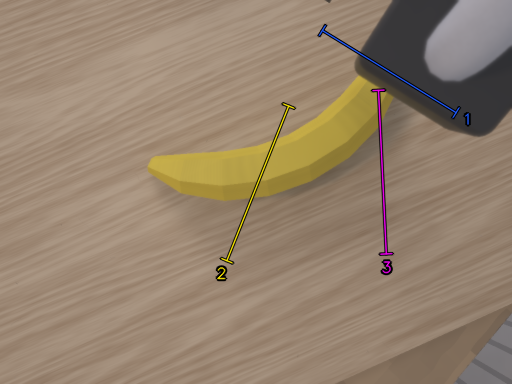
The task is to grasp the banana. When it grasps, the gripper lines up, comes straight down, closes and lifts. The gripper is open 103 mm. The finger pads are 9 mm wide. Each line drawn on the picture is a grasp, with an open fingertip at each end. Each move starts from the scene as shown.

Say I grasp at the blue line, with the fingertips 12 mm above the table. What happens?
It slips out of the fingers as they lift.

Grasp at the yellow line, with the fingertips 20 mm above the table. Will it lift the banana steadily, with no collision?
No
